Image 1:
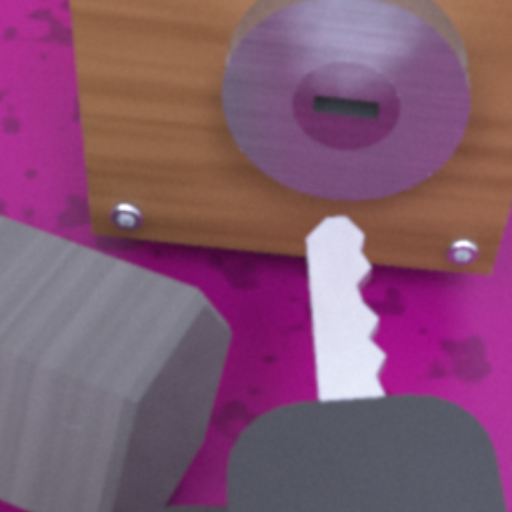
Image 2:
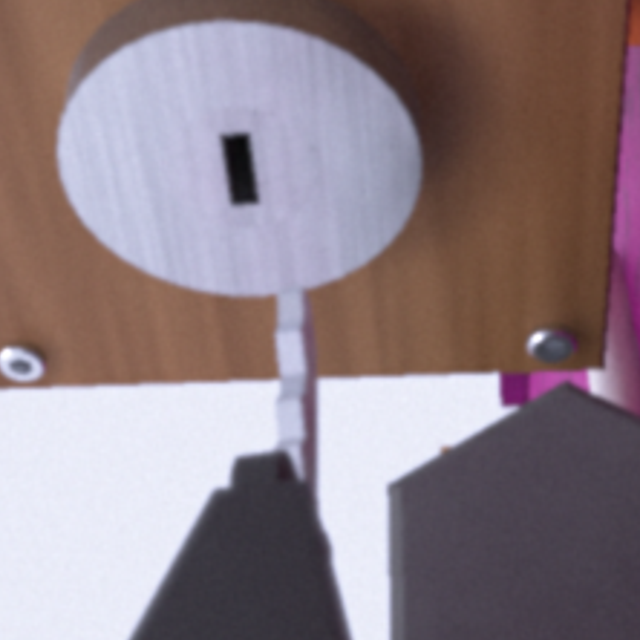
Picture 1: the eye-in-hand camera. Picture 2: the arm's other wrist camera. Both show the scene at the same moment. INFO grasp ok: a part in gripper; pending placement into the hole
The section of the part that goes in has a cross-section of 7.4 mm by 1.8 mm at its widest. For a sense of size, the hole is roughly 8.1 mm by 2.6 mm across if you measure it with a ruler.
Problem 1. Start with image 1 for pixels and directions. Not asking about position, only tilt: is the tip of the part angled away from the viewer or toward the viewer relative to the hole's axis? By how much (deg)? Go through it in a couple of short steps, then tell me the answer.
If it were straight, the part would be seen about 43° from end-on
It's seen about 46° from end-on
Its back end leans 46 - 43 = 3° away from the viewer, so its tip points toward the viewer
Answer: 3° toward
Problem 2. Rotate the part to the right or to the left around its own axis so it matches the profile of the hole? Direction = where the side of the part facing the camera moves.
right
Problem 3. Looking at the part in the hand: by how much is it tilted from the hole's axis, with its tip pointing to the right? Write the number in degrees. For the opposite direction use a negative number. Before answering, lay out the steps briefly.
Tip at x=336, y=222
30 mm back along its center line: x=359, y=438
If it were straight, that would be at x=325, y=429
The difference has a component of 34.9 px to the right
At about 9.96 px/mm, that's 34.9 / 9.96 = 3.5 mm
Its back end leans asin(3.5 / 30) = 7° that way, so its tip points to the left
Answer: -7
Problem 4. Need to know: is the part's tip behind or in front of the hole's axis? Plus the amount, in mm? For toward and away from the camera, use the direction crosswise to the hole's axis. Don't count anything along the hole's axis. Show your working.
Image 1: tip at x=336, y=222, hole at x=346, y=107
Image 2: tip at x=296, y=297, hole at x=240, y=169
Let g be the gap along the axis, d the offset away from image 1's camera, and s the offset to the right in image 1
s ≈ -0.4 mm
In image 1 it looks 13.3 mm out along the axis: 0.6 g + 0.8 d = 13.3
In image 2 it looks 9.5 mm out along the axis: 0.67 g - 0.17 d - 0.72 s = 9.5
Solving: g = 15.1 mm, d = 5.3 mm
Answer: 5.3 mm behind
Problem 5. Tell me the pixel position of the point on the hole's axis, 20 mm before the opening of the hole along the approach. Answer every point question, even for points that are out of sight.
x=340, y=218
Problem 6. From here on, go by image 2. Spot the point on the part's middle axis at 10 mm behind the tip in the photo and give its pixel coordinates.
x=296, y=382
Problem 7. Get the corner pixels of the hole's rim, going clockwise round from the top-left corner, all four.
x=219, y=133, x=250, y=132, x=260, y=204, x=230, y=205
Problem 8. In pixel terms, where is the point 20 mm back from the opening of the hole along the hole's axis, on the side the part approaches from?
x=226, y=345
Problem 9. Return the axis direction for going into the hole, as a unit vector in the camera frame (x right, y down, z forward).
[0.01, -0.76, 0.65]
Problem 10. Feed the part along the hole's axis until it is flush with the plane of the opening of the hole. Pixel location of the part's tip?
x=302, y=167
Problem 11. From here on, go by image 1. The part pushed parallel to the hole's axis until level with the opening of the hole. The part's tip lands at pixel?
x=341, y=140
